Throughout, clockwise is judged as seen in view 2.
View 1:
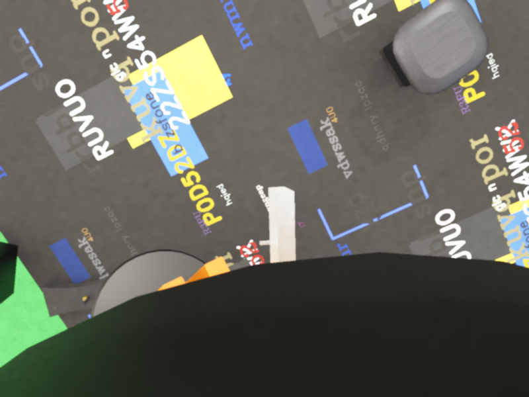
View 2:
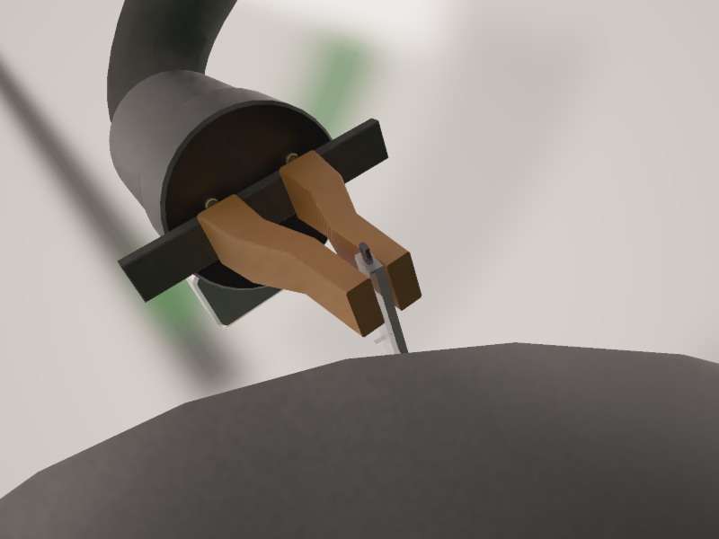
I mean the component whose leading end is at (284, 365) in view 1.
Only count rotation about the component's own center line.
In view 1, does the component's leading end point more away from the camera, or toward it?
Away

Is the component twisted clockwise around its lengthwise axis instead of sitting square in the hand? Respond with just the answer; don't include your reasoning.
Yes
